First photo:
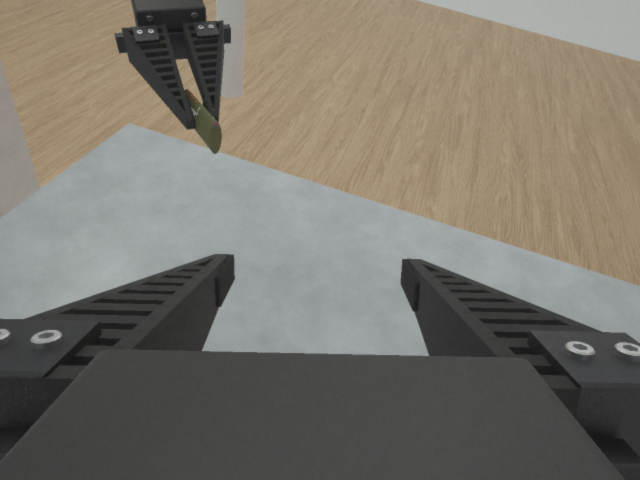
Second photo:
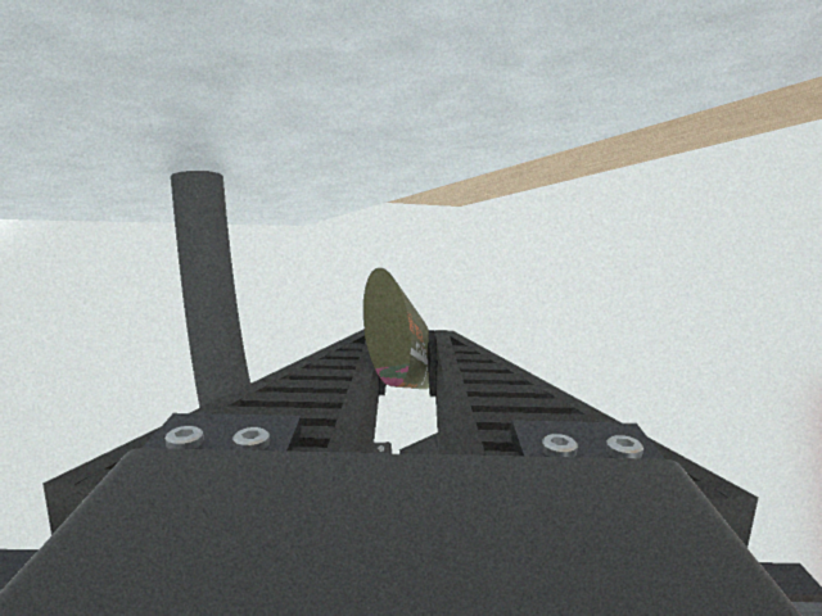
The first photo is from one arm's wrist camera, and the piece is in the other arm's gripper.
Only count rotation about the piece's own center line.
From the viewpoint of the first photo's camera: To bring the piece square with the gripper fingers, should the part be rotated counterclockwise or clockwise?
Counterclockwise
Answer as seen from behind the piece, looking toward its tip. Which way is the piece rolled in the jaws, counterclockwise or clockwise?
Counterclockwise
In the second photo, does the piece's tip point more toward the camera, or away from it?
Away
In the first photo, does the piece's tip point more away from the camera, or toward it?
Toward
